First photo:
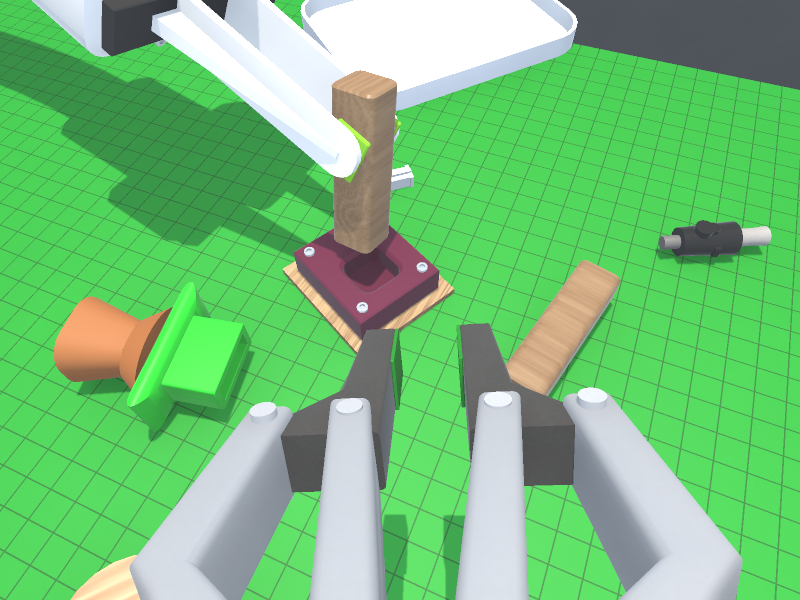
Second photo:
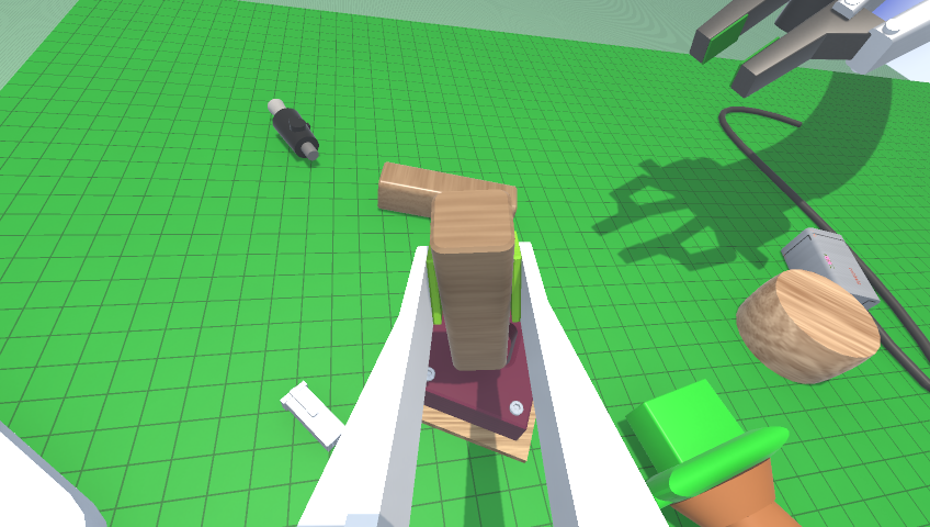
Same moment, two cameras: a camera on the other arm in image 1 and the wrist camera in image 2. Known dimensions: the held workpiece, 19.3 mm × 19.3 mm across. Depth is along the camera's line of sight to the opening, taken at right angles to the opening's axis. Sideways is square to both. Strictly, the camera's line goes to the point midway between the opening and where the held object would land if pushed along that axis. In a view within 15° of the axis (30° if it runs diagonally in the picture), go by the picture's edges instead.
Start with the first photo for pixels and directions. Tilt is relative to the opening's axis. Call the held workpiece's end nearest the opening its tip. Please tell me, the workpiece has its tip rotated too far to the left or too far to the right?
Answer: Too far to the left.
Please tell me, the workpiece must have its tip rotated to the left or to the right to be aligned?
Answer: To the right.
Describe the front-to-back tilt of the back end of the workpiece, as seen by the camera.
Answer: Leaning away from the camera
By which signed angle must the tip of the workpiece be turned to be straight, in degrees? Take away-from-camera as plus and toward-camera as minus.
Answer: +13°
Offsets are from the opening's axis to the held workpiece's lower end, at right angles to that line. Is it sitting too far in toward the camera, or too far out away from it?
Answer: Too far out away from it
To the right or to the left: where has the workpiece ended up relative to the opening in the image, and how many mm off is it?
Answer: To the left, 3.0 mm
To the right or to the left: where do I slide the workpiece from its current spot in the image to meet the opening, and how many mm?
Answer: To the right, 3.0 mm
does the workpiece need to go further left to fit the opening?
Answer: no
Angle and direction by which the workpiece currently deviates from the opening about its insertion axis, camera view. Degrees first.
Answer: 18° counterclockwise
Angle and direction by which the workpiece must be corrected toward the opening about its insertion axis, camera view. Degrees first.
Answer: 18° clockwise
